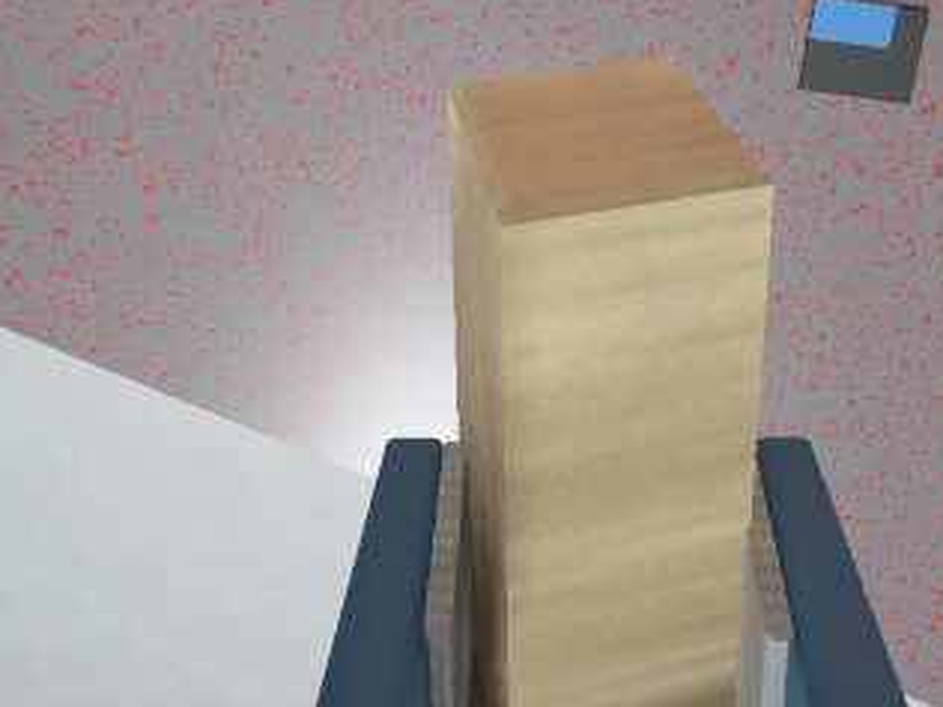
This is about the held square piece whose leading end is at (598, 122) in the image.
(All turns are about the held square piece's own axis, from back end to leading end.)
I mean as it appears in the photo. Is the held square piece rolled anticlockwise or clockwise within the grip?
anticlockwise
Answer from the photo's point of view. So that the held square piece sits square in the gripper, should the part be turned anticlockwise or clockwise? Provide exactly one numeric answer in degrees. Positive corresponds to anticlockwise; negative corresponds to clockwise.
-15.1
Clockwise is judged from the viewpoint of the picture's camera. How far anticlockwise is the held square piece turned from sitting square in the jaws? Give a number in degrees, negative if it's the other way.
15.1
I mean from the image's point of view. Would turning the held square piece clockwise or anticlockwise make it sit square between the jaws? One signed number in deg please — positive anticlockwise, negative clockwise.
-15.1
